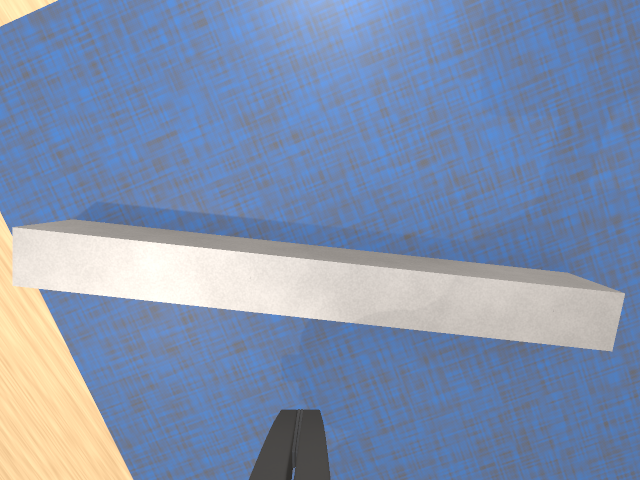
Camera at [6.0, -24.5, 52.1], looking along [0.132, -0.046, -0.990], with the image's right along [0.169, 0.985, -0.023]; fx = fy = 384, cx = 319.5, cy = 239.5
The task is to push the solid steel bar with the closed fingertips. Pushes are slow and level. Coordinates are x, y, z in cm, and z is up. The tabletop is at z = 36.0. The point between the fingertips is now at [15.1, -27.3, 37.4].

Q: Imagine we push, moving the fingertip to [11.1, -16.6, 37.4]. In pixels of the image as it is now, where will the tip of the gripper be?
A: [551, 283]

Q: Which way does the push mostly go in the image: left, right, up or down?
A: right

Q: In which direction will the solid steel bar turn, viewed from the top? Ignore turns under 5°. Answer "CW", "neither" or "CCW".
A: CCW

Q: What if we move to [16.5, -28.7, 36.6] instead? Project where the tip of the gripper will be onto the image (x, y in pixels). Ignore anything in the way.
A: [274, 440]

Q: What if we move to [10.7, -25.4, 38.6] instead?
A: [326, 320]

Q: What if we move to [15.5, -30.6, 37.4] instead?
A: [225, 436]

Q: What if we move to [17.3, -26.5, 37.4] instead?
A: [327, 461]

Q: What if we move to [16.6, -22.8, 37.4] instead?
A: [413, 433]
